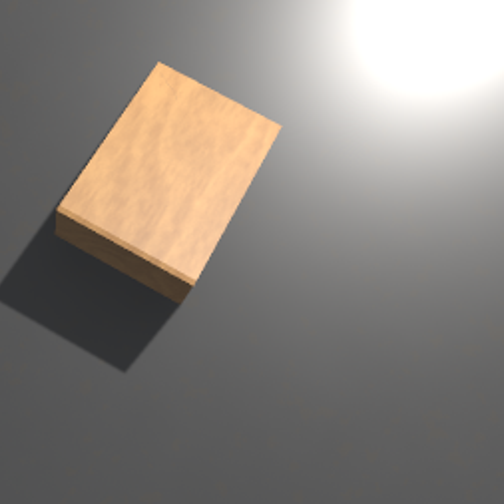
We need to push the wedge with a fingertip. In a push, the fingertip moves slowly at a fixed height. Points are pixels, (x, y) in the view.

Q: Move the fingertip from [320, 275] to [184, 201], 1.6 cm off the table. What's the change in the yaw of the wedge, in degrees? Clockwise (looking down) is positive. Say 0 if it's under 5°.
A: 0

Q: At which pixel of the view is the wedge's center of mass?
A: [158, 195]

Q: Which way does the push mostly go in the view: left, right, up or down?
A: left
